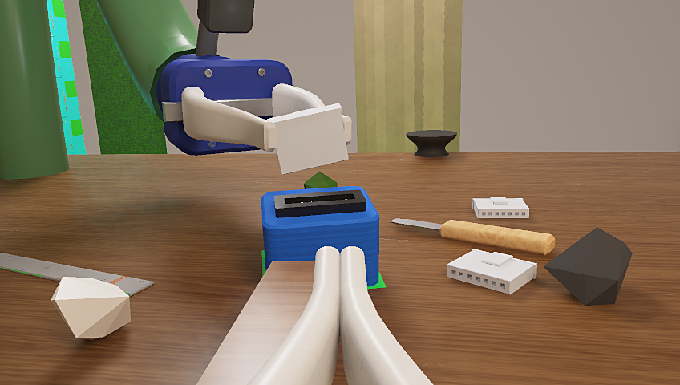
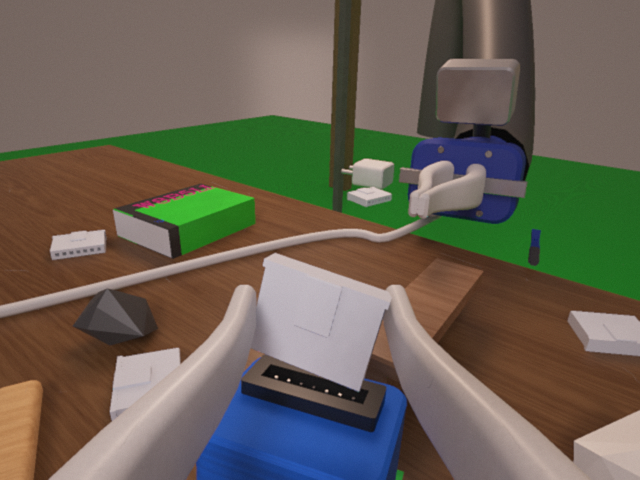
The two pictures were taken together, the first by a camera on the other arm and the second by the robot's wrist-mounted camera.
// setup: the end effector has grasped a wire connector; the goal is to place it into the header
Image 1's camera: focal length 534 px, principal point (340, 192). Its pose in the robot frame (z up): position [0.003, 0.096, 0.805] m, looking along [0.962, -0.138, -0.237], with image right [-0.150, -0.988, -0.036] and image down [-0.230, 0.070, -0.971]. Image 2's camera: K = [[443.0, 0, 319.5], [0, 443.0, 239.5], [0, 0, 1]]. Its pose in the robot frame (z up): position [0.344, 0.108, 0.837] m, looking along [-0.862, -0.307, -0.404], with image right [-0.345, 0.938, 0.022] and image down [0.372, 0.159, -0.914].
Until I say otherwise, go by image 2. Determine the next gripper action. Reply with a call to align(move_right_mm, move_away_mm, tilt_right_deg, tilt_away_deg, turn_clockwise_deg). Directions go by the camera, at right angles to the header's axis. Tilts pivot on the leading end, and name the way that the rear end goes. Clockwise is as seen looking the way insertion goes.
align(2.9, 10.6, -10, -2, 2)
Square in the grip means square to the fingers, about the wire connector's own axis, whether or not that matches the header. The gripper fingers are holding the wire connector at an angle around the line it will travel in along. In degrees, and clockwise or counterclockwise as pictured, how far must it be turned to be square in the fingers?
17 degrees, counterclockwise
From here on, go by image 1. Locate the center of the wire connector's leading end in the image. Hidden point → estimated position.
(314, 164)
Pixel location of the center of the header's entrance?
(319, 198)
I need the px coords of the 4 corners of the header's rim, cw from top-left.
(284, 198), (352, 193), (355, 198), (285, 203)
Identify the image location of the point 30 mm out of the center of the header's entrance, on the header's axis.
(317, 136)
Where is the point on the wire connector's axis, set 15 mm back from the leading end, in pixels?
(308, 135)
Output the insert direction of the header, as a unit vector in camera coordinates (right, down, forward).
[0.02, 0.93, 0.36]
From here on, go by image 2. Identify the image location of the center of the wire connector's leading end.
(305, 363)
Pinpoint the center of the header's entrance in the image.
(314, 383)
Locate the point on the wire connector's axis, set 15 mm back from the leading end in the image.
(318, 314)
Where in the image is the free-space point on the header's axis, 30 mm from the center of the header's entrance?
(320, 292)
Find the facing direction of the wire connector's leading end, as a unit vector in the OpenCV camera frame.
[-0.24, 0.94, 0.25]
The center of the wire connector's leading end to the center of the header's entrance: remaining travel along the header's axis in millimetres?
13.3 mm
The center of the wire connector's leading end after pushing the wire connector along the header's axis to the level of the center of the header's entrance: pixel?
(302, 404)
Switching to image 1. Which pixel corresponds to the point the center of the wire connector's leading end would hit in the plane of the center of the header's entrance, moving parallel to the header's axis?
(315, 190)
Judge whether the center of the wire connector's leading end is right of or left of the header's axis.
left
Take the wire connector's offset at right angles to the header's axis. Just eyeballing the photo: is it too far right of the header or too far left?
It's too far left.
